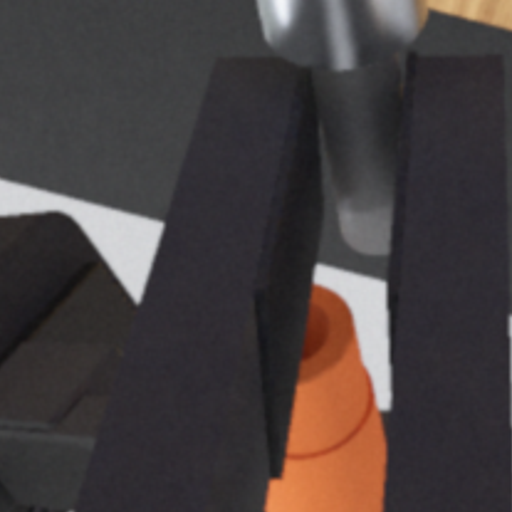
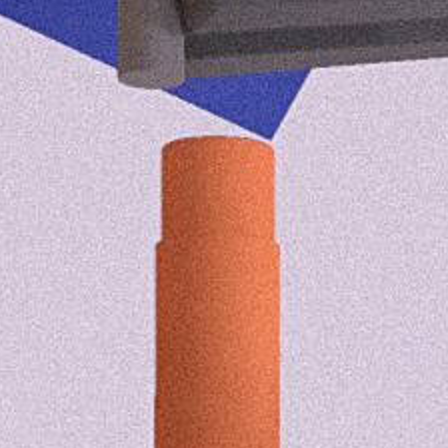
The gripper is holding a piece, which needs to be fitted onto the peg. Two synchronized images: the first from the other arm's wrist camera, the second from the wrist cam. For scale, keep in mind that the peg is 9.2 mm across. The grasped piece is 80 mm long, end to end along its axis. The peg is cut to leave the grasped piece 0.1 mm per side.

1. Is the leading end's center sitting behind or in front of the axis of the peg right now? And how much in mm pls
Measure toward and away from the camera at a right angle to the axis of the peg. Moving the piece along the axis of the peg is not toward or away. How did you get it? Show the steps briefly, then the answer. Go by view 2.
View 2: leading end at (218, 148), peg at (150, 80)
View 1: leading end at (290, 331), peg at (382, 223)
Let g be the gap along the axis, d the offset away from view 2's camera, and s the offset to the right in view 2
s ≈ 9.2 mm
In view 2 it looks 8.6 mm out along the axis: 0.96 g + 0.28 d - 0.01 s = 8.6
In view 1 it looks -12.6 mm across the axis (right is positive): 0.85 d - 0.53 s = -12.6
Solving: g = 11.7 mm, d = -9.1 mm
=> 9.1 mm in front
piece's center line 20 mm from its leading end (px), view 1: (314, 433)
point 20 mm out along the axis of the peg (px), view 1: (401, 335)
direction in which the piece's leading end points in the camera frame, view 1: [-0.09, -0.79, -0.60]
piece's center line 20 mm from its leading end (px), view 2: (217, 297)
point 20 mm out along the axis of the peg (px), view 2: (150, 221)
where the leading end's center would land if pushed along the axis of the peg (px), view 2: (218, 62)
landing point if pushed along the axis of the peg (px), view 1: (273, 264)
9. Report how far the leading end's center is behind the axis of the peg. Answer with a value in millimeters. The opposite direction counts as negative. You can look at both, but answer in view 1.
-2.3
